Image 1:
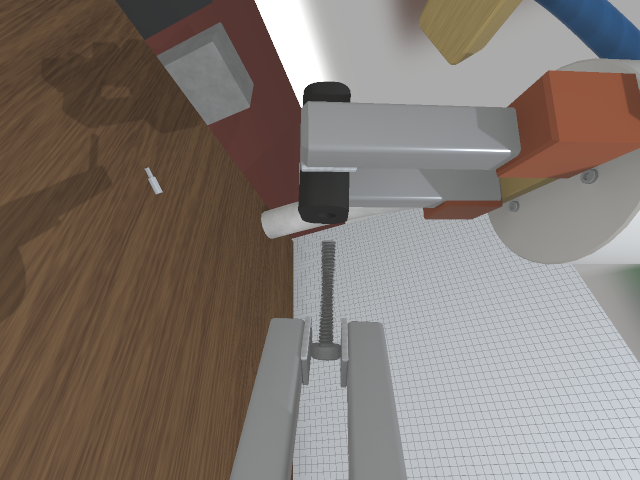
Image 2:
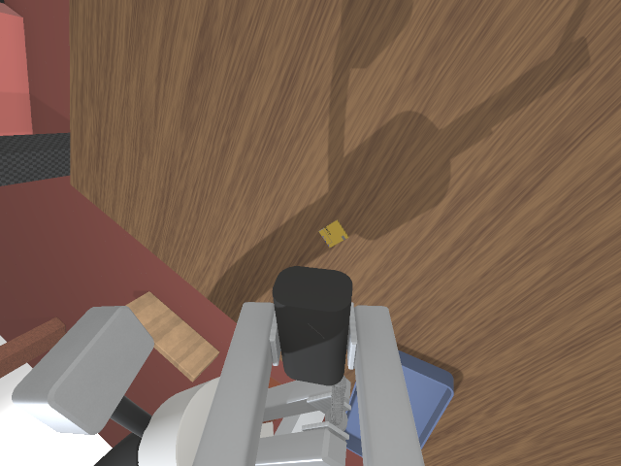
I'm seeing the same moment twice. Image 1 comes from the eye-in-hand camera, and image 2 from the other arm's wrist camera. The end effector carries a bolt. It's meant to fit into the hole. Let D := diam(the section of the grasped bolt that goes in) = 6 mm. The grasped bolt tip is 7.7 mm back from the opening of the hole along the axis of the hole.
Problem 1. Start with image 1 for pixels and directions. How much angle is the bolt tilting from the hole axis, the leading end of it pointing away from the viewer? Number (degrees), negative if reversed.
0
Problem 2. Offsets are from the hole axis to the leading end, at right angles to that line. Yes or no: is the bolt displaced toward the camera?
No
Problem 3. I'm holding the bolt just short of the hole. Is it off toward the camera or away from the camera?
It's off away from the camera.
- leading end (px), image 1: [328, 241]
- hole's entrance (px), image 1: [327, 215]
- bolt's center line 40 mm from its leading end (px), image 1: [325, 346]
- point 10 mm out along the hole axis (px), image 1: [326, 242]
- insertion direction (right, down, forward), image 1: [0.03, -0.99, 0.16]
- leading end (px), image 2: [339, 379]
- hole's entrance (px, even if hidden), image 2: [313, 364]
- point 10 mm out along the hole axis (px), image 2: [313, 376]
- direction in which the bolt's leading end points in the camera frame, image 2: [-0.04, -0.79, -0.61]
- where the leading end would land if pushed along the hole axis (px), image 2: [340, 370]
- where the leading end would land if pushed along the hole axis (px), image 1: [329, 222]
